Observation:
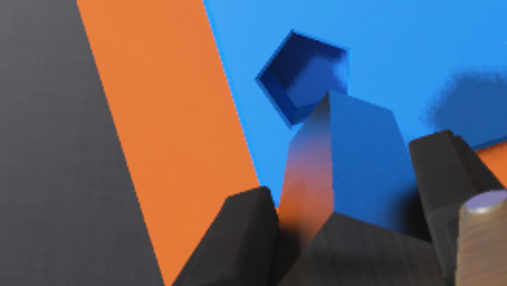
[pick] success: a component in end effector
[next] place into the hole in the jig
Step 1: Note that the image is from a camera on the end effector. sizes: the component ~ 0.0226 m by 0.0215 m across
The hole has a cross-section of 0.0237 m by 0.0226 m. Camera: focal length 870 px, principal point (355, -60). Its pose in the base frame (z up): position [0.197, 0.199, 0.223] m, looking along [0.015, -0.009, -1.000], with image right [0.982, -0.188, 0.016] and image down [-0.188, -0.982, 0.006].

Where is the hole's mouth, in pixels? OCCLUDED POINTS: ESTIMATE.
(308, 80)

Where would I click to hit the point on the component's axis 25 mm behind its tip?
(349, 177)

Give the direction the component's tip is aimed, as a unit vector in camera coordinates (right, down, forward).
[-0.04, -0.01, 1.00]

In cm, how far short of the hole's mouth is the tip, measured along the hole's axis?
Hard to tell when looking along the axis: about 1.90 to 4.30 cm. A side view would help.

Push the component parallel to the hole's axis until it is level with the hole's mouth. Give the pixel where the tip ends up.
(345, 108)

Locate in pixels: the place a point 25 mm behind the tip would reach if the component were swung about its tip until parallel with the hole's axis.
(346, 175)

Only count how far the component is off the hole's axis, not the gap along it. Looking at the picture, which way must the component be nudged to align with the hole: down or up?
Up

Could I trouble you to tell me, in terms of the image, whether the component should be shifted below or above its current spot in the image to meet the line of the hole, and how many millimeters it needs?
Above, 7.1 mm

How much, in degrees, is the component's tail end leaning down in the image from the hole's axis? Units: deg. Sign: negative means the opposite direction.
0

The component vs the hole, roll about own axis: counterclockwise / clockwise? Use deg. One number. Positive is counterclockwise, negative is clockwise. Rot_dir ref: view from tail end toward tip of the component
0

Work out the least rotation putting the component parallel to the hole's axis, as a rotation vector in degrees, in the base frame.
[-1, -1, 0]

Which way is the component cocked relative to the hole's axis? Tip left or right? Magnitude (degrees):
left, 1 deg

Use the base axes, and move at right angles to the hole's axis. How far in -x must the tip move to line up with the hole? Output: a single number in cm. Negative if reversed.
+0.79

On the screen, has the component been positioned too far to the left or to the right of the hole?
It has been positioned too far to the right.

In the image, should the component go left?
Yes

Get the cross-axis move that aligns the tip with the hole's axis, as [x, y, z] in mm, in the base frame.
[-7.9, 8.8, 0.0]

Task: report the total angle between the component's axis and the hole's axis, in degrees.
1 deg

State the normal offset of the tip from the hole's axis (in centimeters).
1.18 cm
